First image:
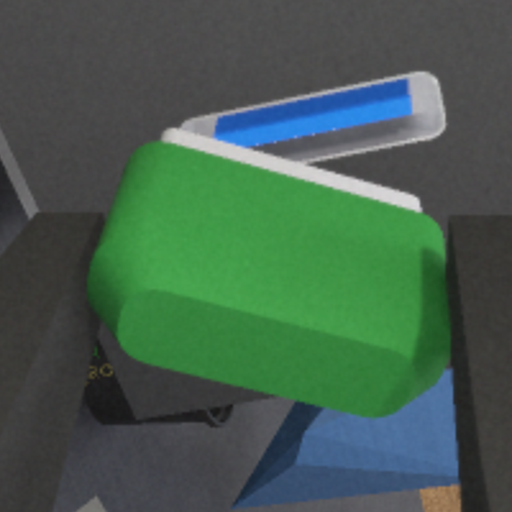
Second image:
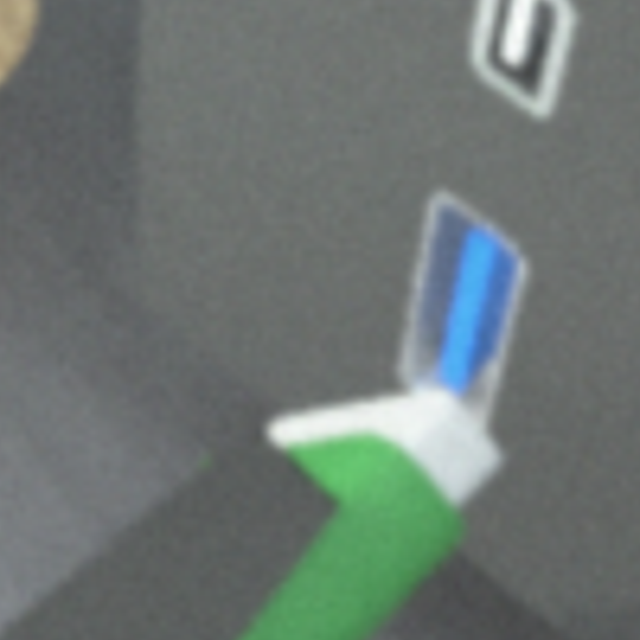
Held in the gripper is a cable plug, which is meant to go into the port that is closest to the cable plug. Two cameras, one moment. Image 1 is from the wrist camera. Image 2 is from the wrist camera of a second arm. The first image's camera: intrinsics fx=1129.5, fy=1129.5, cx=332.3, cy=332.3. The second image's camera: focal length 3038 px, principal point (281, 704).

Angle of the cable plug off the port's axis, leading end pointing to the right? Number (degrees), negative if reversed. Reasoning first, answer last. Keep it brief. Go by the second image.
Leading end at (386, 439)
10 mm back along its center line: (309, 517)
If it were straight, that would be at (310, 519)
The difference has a component of 2.1 px to the left
At about 11.91 px/mm, that's 2.1 / 11.91 = 0.2 mm
Its rear end leans asin(0.2 / 10) = 1° that way, so its leading end points to the right
Final answer: 1

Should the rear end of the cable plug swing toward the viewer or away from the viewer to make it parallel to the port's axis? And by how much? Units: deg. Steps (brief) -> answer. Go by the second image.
If it were straight, the cable plug would be seen about 67° from end-on
It's seen about 67° from end-on
Its rear end leans 67 - 67 = 0°
Final answer: 0 degrees

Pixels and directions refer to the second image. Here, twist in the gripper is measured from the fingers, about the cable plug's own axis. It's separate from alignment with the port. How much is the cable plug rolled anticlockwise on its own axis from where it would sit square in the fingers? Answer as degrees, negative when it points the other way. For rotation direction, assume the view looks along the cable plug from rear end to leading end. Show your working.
Across its leading end, its midline runs from (357, 403) to (415, 474)
Square in the fingers, that would run from (352, 406) to (420, 471)
So it's rolled about 18° clockwise
Final answer: -18

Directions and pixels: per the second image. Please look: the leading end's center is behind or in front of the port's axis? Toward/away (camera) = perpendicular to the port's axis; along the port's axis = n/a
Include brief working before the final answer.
The second image: leading end at (386, 439), port at (459, 323)
The first image: leading end at (287, 188), port at (311, 128)
Let g be the gap along the axis, d the offset away from the second image's camera, and s the offset to the right in the second image
s ≈ 2.3 mm
In the second image it looks 11.3 mm out along the axis: 0.91 g + 0.42 d = 11.3
In the first image it looks -2.3 mm across the axis (right is positive): -1.0 d + 0.08 s = -2.3
Solving: g = 11.3 mm, d = 2.5 mm
Final answer: Behind

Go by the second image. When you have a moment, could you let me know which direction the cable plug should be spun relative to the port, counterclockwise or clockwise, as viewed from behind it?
Counterclockwise

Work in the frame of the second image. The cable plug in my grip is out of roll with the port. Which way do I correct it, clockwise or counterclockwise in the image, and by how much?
Counterclockwise, by 30°.

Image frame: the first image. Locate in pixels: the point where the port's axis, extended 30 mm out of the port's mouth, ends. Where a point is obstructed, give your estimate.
(299, 259)

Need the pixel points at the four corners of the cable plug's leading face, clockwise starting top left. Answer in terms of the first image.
(163, 123), (424, 197), (402, 248), (150, 179)

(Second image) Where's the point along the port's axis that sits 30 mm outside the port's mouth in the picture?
(229, 564)

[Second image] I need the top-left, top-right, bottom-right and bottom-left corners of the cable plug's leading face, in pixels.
(275, 418), (450, 386), (510, 461), (330, 485)

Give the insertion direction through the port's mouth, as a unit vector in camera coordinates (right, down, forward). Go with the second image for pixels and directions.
[0.65, -0.70, 0.30]

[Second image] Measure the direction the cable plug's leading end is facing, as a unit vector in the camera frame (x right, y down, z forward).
[0.66, -0.69, 0.30]

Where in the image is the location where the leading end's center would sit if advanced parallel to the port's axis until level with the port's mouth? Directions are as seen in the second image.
(470, 350)

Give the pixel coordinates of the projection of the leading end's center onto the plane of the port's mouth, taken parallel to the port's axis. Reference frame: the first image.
(292, 143)
